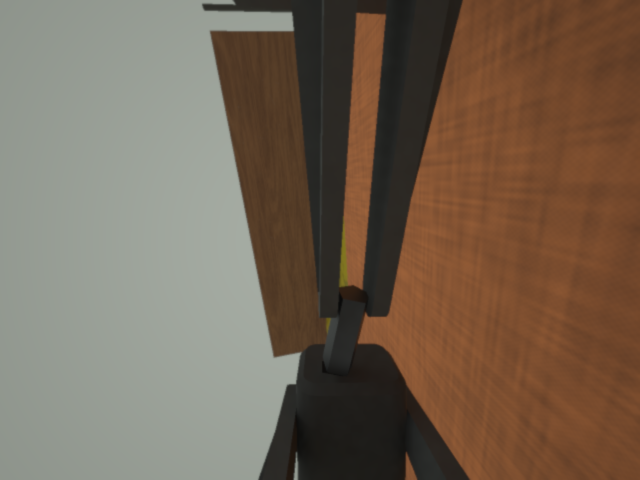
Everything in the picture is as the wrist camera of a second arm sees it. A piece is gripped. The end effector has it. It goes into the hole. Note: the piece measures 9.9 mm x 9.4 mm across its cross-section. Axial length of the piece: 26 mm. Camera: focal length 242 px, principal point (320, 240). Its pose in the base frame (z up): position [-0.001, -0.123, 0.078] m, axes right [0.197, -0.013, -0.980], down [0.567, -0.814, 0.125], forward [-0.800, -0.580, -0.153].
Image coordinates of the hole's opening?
(335, 366)
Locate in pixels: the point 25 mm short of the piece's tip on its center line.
(353, 295)
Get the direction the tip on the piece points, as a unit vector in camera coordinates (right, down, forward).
[-0.16, 0.94, 0.30]
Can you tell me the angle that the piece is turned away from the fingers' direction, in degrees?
10°
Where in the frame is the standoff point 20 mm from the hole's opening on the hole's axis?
(335, 306)
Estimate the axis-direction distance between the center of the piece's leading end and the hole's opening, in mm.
2.1 mm
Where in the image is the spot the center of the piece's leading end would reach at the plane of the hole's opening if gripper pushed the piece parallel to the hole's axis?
(337, 370)
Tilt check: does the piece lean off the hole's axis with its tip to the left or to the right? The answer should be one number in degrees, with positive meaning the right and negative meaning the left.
-11
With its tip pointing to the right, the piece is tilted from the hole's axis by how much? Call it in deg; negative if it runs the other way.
-11
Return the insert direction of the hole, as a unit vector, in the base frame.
[0.53, -0.84, 0.11]
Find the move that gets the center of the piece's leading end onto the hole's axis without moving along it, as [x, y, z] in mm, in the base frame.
[-1.8, -1.1, 0.2]
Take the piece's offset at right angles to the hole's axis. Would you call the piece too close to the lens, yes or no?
Yes
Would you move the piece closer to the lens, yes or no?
No
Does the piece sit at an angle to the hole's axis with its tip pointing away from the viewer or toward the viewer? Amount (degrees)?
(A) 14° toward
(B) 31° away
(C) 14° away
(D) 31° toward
C
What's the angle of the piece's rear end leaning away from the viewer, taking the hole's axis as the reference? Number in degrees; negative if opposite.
-14
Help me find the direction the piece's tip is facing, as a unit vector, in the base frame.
[0.26, -0.94, 0.23]
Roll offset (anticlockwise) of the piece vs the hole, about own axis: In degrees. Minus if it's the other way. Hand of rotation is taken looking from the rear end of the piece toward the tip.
13
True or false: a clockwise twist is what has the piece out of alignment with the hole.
False
